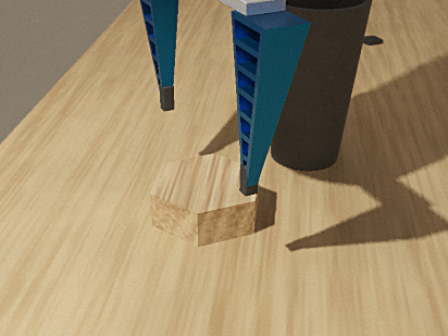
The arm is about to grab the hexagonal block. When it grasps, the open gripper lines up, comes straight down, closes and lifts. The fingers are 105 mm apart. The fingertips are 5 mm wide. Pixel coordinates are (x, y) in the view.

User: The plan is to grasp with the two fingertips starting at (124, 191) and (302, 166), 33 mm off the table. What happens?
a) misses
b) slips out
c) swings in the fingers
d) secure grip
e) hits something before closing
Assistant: a
